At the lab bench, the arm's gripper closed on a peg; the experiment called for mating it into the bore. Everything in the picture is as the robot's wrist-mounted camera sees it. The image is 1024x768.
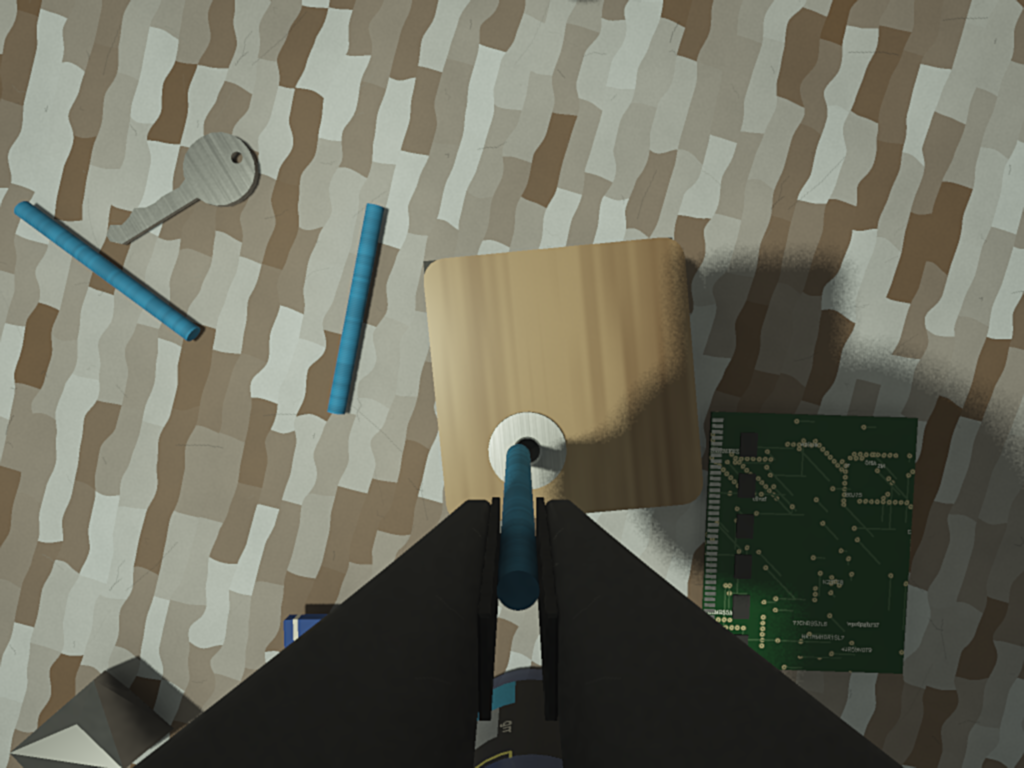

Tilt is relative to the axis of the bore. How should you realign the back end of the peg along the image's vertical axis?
Tilt it up
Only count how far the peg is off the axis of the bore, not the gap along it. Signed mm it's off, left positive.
2.4 mm
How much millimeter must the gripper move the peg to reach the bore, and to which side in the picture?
2.4 mm to the right
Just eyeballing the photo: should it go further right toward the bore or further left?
It should go further right.
